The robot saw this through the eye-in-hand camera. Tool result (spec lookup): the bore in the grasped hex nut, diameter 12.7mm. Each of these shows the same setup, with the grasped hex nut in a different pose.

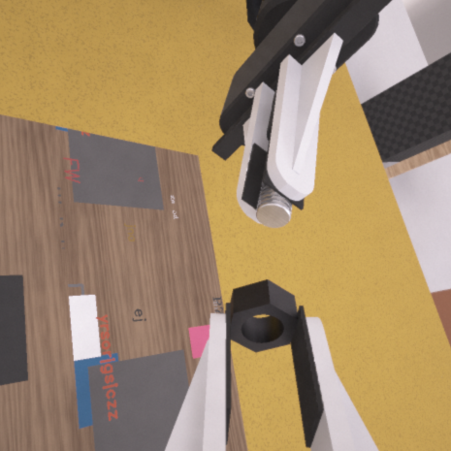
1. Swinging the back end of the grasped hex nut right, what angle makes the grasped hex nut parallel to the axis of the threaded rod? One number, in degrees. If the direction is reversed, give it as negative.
-10
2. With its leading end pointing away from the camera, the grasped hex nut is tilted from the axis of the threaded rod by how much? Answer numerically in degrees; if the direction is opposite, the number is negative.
12
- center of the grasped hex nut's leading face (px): [260, 303]
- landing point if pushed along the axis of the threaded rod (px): [270, 241]
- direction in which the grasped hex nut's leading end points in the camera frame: [0.01, -0.60, 0.80]

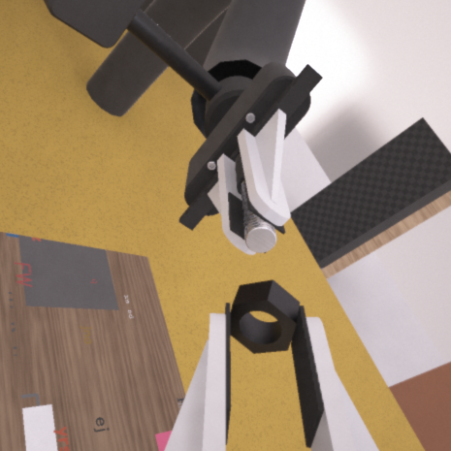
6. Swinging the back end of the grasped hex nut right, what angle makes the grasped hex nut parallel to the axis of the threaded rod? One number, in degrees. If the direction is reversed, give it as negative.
14
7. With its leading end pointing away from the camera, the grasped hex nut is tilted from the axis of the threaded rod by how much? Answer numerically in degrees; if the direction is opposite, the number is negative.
4
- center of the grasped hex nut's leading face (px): [266, 306]
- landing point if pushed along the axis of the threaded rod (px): [259, 252]
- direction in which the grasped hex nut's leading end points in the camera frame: [0.26, -0.48, 0.84]

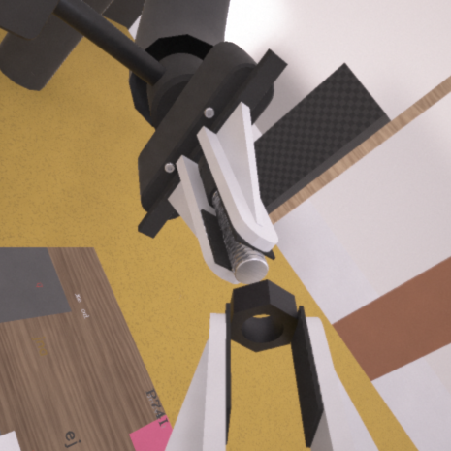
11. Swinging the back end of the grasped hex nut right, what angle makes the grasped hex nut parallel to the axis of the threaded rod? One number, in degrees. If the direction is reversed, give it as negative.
10
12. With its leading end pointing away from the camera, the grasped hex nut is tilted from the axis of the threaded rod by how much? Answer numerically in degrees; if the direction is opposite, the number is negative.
4
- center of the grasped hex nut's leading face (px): [260, 303]
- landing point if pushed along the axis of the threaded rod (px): [251, 278]
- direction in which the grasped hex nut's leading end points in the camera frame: [0.01, -0.60, 0.80]

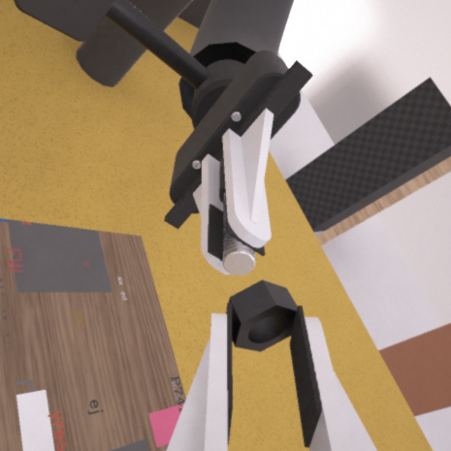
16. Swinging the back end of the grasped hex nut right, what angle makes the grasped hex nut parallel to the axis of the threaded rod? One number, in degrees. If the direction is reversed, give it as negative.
-19
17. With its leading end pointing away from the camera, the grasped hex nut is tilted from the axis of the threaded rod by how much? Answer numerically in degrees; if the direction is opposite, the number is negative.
-6
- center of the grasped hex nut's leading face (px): [255, 303]
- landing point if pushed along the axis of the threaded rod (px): [251, 258]
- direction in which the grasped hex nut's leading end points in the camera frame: [-0.32, -0.63, 0.71]

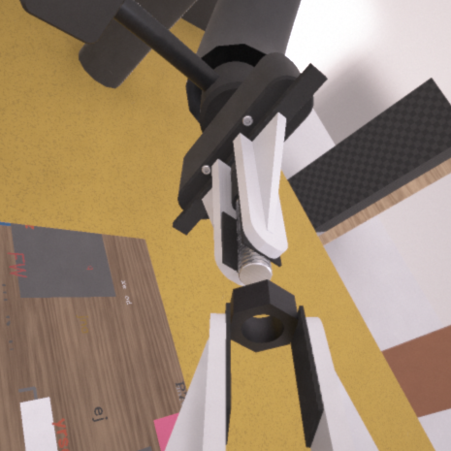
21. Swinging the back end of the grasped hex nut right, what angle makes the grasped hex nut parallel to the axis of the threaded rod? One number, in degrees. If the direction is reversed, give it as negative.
0
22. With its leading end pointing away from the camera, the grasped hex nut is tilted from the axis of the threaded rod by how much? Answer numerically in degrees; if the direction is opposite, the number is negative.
0
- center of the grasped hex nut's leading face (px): [260, 303]
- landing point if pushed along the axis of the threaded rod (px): [257, 271]
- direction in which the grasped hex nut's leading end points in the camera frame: [0.01, -0.60, 0.80]

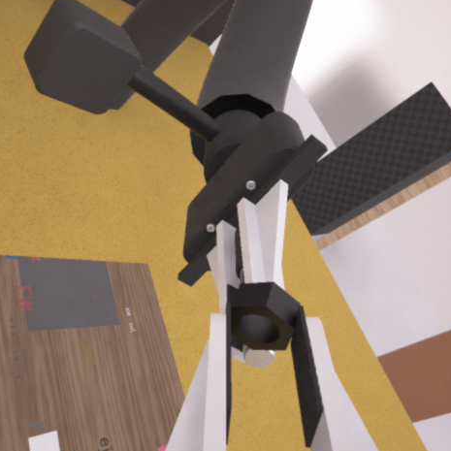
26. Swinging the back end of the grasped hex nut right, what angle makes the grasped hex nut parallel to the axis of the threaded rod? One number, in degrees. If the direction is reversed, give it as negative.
18
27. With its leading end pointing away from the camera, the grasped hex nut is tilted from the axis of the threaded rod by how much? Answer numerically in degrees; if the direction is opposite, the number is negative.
0
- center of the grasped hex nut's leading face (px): [266, 304]
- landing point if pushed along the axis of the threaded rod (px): [265, 296]
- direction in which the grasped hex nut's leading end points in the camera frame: [0.31, -0.60, 0.73]

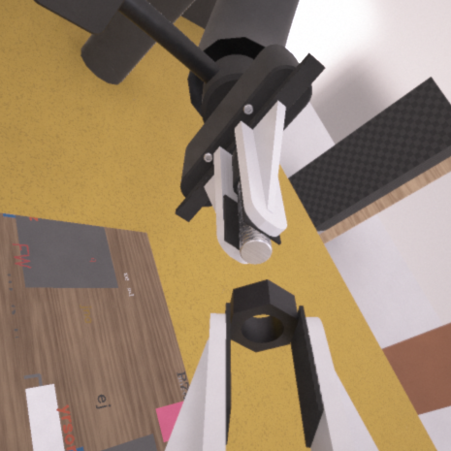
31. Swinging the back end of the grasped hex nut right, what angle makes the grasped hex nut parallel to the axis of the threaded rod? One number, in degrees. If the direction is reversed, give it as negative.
0
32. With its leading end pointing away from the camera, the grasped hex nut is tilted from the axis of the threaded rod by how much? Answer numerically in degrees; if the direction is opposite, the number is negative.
0
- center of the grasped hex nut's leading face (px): [260, 303]
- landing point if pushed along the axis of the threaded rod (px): [255, 252]
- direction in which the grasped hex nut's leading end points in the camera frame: [0.01, -0.60, 0.80]

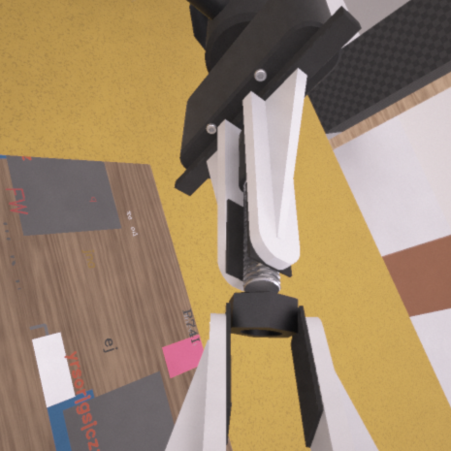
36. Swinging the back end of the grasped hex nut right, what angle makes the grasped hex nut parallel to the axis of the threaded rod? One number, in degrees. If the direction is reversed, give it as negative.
3
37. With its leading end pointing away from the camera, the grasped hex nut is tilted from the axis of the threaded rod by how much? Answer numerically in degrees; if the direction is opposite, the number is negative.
-17
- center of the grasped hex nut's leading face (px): [262, 299]
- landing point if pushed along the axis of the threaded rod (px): [262, 289]
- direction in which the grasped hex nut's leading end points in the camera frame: [0.07, -0.93, 0.37]
